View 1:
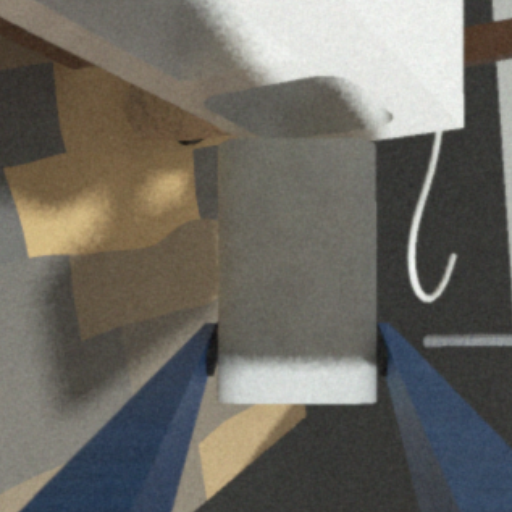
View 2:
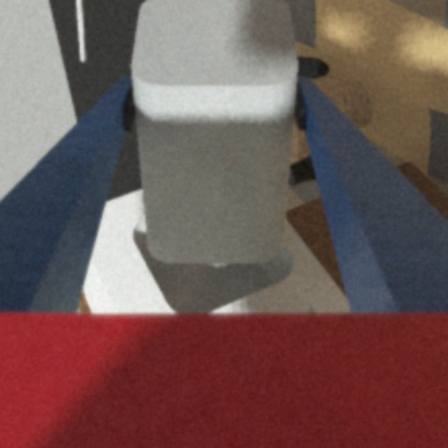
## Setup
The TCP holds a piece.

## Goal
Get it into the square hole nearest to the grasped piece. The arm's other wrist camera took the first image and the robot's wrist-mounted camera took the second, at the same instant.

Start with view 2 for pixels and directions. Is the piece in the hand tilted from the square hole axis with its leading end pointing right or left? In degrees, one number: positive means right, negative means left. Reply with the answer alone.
0.0
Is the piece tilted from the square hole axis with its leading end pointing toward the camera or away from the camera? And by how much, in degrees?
0.0°
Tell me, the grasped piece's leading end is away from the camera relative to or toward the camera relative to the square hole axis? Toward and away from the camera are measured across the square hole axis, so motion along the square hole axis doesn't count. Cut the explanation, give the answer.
away
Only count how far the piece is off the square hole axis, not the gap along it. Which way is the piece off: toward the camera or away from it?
Away from the camera, 4.3 mm.
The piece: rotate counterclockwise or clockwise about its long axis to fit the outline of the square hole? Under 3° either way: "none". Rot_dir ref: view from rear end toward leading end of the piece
counterclockwise
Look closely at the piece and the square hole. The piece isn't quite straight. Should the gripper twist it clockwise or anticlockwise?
anticlockwise
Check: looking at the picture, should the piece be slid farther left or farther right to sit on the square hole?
Farther left
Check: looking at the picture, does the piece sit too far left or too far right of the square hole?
Too far right
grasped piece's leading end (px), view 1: (297, 160)
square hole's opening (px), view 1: (301, 112)
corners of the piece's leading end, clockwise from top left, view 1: (215, 138), (378, 138), (364, 178), (230, 178)
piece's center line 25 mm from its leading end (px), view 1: (297, 257)
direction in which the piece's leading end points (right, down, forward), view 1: [0.00, -1.00, 0.03]
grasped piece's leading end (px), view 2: (215, 210)
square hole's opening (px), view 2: (211, 246)
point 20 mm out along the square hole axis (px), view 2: (211, 199)
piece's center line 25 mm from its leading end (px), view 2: (215, 146)
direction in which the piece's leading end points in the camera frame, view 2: [0.00, 0.78, 0.62]
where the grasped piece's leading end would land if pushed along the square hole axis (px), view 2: (215, 235)
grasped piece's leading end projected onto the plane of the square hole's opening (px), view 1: (297, 117)
